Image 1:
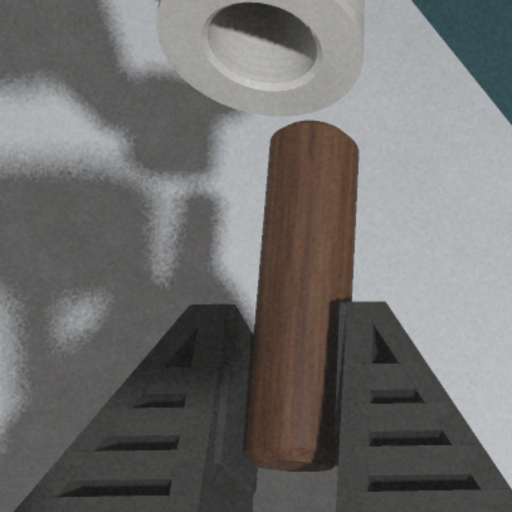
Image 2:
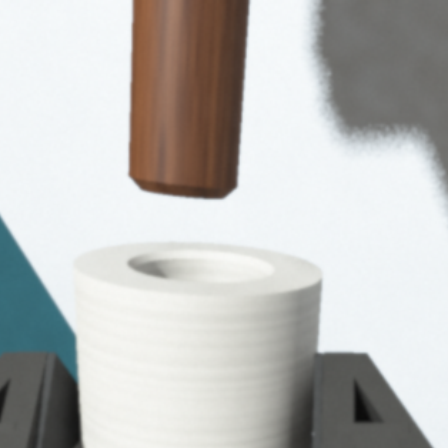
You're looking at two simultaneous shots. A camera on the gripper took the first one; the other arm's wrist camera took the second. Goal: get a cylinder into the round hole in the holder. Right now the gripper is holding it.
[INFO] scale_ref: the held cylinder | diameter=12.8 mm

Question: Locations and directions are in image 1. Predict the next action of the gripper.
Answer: Tilt the cylinder's tail end 4° toward the viewer, pivoting on its tip. Move the cylinder 7.8 mm to the left and 9.9 mm toward the viewer. Then push it straight in.
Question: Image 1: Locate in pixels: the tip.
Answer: (315, 140)
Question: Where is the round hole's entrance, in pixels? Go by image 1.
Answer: (262, 50)
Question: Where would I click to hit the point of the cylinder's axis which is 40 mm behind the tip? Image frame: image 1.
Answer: (297, 409)
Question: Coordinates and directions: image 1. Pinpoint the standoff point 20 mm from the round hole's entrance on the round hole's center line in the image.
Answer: (252, 179)
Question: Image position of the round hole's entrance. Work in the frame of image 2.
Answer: (201, 265)
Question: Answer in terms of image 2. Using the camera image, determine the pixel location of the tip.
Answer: (183, 194)
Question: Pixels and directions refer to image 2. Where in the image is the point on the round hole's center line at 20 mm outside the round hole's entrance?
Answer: (203, 65)
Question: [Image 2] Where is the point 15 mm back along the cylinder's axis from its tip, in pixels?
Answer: (189, 57)
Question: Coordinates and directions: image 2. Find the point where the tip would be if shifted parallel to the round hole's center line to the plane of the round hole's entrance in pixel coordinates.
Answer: (183, 242)
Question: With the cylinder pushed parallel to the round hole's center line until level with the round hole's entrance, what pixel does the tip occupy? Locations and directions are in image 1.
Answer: (317, 107)
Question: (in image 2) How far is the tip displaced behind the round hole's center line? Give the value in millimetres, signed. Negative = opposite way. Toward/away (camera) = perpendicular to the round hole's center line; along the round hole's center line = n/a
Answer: 12.5
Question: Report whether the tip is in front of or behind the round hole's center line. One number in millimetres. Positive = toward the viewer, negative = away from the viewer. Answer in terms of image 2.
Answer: -12.5
